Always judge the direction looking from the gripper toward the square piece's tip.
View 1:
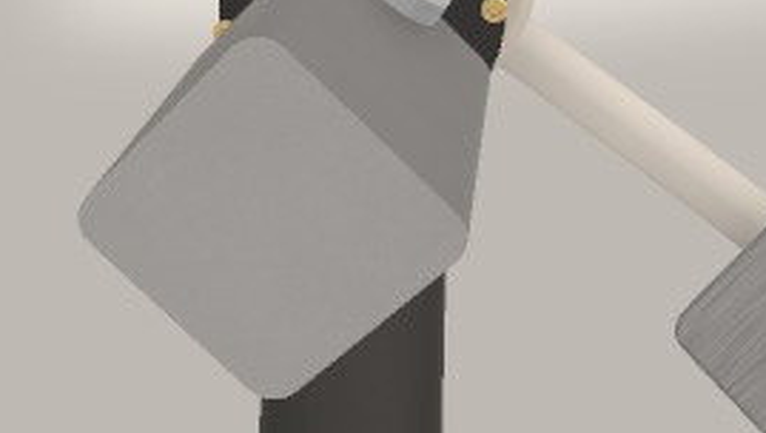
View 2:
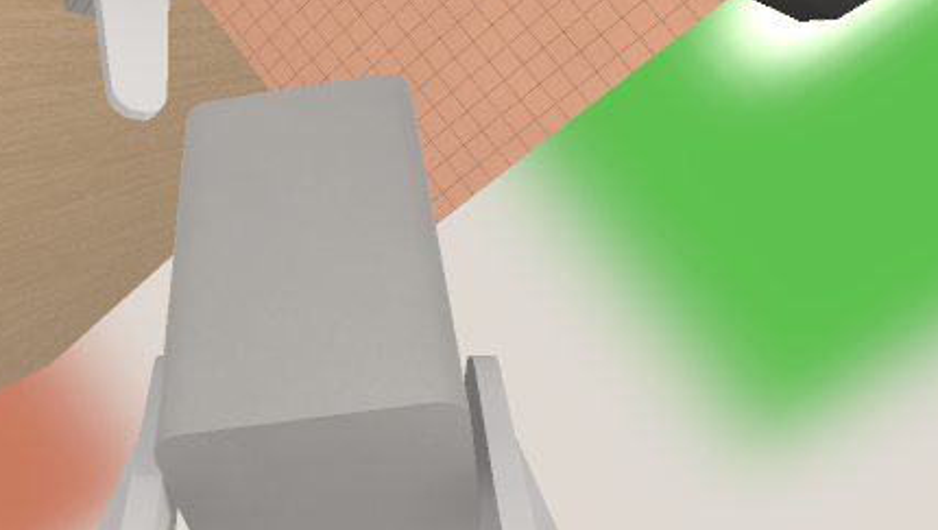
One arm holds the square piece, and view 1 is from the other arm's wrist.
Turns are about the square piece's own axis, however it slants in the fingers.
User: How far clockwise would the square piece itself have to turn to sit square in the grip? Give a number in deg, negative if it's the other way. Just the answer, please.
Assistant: 9.4
